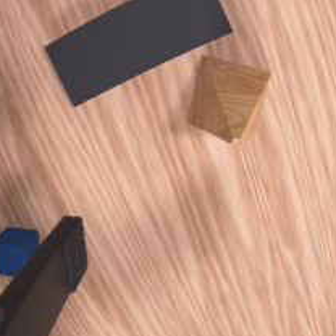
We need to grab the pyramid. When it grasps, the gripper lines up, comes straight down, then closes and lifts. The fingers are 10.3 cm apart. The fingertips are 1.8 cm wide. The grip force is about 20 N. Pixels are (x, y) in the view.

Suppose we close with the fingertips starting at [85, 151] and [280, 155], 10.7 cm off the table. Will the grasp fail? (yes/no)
yes
